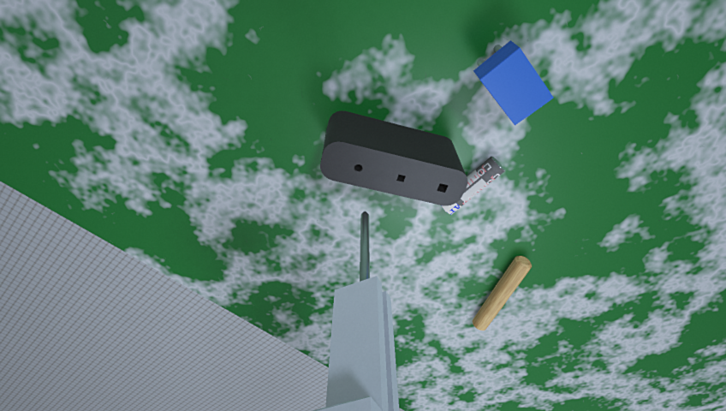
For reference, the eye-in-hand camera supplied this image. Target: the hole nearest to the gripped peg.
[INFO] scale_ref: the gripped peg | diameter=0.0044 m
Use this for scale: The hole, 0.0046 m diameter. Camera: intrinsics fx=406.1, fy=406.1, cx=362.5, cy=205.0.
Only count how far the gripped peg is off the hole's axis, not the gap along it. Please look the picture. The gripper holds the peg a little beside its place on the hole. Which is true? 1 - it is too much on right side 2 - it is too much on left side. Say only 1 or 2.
1

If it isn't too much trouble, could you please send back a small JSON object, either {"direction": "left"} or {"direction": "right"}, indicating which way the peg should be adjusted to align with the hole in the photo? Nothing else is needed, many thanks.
{"direction": "left"}

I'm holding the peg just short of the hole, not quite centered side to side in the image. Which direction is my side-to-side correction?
Leftward.

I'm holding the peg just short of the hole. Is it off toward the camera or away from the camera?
It's off away from the camera.

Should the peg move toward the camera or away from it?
toward
